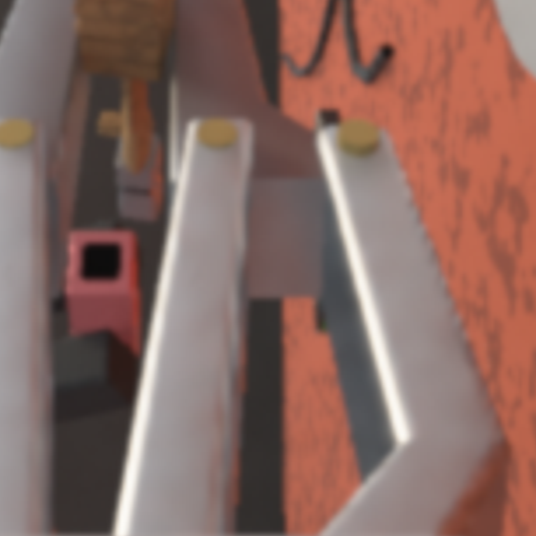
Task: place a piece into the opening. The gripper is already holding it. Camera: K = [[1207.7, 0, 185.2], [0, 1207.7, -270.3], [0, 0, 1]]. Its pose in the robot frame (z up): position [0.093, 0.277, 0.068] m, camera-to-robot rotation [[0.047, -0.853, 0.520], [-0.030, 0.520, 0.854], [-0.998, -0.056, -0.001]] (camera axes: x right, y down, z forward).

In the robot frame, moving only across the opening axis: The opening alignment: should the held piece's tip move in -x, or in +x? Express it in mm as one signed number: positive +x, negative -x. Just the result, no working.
-4.3
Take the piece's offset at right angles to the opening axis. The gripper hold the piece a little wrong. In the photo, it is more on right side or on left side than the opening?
Right side
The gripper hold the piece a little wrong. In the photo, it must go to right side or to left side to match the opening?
Left side
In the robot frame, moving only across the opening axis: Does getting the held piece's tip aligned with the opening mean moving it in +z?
yes
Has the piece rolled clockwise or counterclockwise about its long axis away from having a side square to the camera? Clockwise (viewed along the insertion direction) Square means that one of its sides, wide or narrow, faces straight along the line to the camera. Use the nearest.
clockwise
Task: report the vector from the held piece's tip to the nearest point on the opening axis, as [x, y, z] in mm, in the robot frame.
[-4.3, -1.4, 6.2]
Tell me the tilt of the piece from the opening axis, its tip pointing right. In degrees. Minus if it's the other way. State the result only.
0
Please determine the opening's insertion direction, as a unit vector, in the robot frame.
[-0.37, 0.93, -0.05]
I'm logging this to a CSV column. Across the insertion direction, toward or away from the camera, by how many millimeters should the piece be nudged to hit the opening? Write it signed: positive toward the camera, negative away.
3.6
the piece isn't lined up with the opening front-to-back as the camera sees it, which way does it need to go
forward, toward the camera
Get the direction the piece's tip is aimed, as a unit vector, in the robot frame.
[-0.37, 0.93, -0.06]
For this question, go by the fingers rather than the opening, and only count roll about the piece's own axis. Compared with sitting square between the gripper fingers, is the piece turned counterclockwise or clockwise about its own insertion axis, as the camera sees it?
Clockwise
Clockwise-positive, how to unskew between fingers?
-9°
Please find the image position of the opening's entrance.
[101, 261]
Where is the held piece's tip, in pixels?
[141, 202]
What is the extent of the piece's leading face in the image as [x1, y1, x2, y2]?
[119, 183, 163, 222]
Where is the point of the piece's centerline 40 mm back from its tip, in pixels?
[130, 31]
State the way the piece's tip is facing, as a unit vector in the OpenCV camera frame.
[0.01, 0.80, 0.60]
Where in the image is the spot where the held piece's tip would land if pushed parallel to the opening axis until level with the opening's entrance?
[143, 235]
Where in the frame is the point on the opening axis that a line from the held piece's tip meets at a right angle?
[98, 228]
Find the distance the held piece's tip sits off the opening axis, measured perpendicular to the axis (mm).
7.7 mm
